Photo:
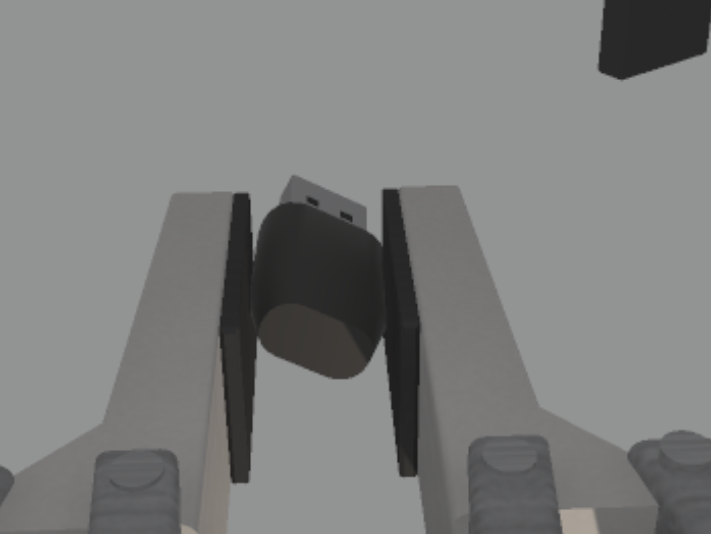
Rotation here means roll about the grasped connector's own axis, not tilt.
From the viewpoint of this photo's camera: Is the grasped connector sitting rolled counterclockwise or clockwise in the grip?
clockwise

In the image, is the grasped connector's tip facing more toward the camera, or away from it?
away
